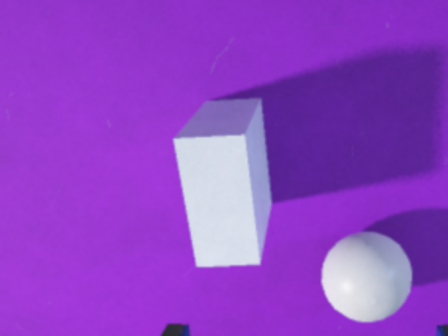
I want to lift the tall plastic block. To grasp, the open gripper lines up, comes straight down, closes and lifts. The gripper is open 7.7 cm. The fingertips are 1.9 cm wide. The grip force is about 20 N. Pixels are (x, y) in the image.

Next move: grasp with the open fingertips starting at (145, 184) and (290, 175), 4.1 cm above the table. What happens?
It's held firmly, and lifts cleanly.
